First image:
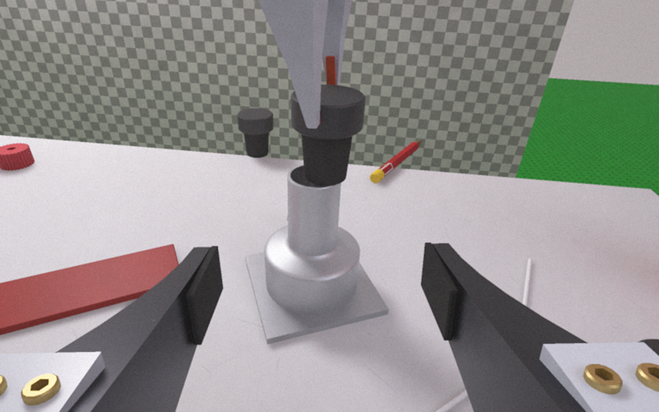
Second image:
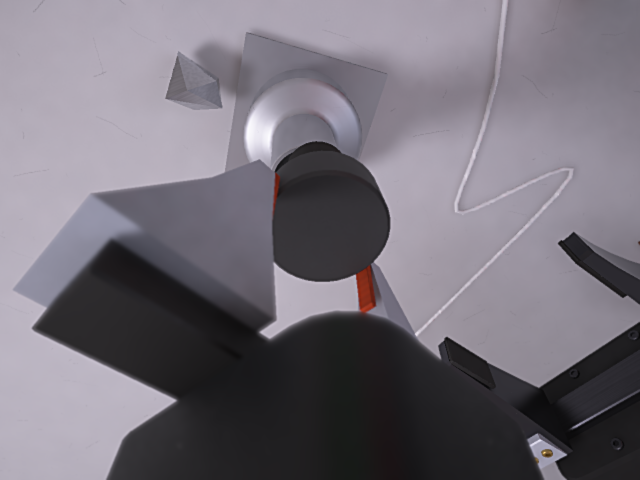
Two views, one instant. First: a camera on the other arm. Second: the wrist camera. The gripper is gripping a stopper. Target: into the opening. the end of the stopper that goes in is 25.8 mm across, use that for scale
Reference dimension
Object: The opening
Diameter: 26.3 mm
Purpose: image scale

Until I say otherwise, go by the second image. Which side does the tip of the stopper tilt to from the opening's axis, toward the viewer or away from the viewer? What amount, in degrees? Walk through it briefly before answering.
Tip at [316, 171]
30 mm back along its center line: [322, 208]
If it were straight, that would be at [322, 208]
The difference has a component of 0.6 px away from the viewer
At about 2.91 px/mm, that's 0.6 / 2.91 = 0.2 mm
Its back end leans asin(0.2 / 30) = 0° that way
Final answer: 0 deg

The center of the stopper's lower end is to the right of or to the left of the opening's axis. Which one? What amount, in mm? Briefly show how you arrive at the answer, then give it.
Tip at [316, 171], opening at [307, 182]
Gap along the axis ≈ 0.2 mm
Pushed straight in, it lands at [316, 170]
Its miss has a component of 10.7 px to the right
Scale that way ≈ 2.67 px/mm
Offset = 10.7 / 2.67 = 4.0 mm
Final answer: Right, 4.0 mm

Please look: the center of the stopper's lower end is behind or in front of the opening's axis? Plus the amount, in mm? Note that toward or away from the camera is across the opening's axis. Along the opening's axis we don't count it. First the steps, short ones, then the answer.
The second image: tip at [316, 171], opening at [307, 182]
The first image: tip at [325, 175], opening at [314, 175]
Let g be the gap along the axis, d the offset away from the second image's camera, and s the offset to the right in the second image
s ≈ 4.0 mm
In the second image it looks -4.0 mm out along the axis: 0.4 g + 0.92 d - 0.03 s = -4.0
In the first image it looks 0.0 mm out along the axis: 0.88 g - 0.3 d - 0.36 s = 0.0
Solving: g = 0.2 mm, d = -4.3 mm
Final answer: In front, 4.3 mm
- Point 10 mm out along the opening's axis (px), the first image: [314, 158]
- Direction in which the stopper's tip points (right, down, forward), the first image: [-0.03, 0.85, 0.53]
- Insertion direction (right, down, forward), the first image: [-0.04, 0.85, 0.53]
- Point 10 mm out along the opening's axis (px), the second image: [308, 194]
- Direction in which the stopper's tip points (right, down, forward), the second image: [-0.07, -0.54, 0.84]
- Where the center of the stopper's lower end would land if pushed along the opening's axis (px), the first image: [325, 175]
